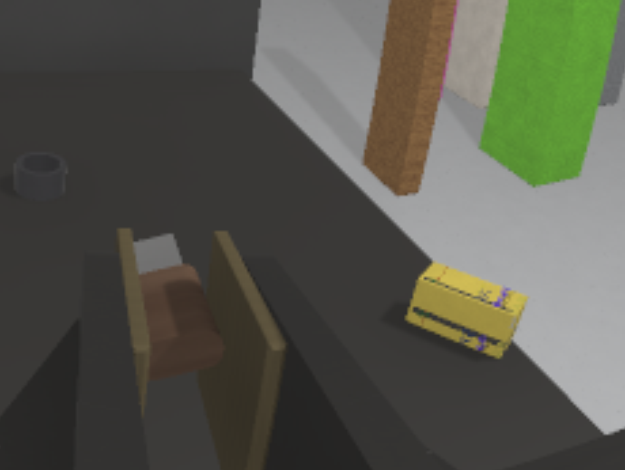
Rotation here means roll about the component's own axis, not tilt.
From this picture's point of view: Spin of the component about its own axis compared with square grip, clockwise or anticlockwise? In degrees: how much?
16° anticlockwise
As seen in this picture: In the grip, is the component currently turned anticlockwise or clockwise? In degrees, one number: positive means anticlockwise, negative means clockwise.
16
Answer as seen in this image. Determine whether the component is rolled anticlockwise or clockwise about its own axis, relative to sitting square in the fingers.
Anticlockwise
